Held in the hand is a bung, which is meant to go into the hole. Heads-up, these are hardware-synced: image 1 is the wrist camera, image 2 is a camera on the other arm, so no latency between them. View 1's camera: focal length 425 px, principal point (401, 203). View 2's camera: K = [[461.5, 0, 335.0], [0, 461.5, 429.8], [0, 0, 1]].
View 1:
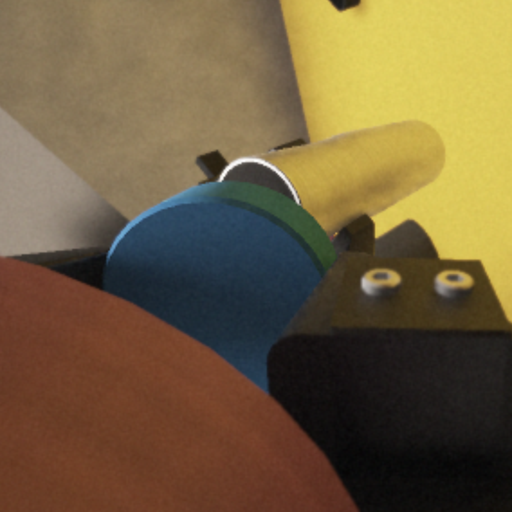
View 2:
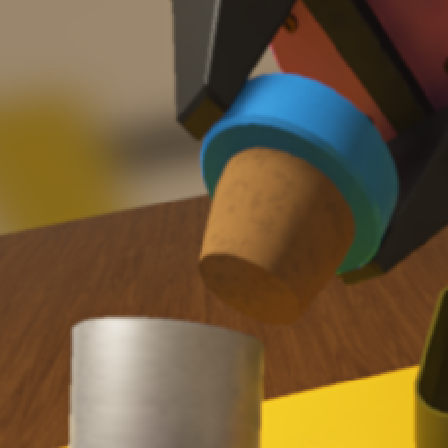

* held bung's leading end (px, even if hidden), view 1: (270, 239)
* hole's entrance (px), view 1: (257, 212)
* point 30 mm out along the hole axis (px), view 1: (176, 243)
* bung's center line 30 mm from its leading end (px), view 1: (231, 290)
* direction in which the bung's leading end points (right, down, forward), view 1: [-0.01, -0.28, 0.96]
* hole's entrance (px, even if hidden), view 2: (175, 338)
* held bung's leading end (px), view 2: (250, 292)
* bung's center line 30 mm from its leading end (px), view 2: (298, 192)
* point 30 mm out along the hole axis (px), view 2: (180, 193)
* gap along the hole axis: 13 mm
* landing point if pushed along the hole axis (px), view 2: (248, 349)
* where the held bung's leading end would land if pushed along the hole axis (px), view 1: (298, 226)
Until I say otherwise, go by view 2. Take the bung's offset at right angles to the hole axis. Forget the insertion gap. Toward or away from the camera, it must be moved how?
Toward the camera
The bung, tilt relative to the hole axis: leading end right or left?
left
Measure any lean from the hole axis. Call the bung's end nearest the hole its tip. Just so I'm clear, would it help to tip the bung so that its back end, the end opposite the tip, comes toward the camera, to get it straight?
Yes
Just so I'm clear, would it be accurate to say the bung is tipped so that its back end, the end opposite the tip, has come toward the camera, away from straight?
No
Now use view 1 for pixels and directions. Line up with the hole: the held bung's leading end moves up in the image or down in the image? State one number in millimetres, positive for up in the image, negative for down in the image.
9
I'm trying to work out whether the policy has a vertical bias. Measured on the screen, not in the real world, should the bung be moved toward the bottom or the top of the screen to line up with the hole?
Top
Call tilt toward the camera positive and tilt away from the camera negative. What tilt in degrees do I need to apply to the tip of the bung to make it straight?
+22°
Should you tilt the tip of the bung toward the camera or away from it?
toward
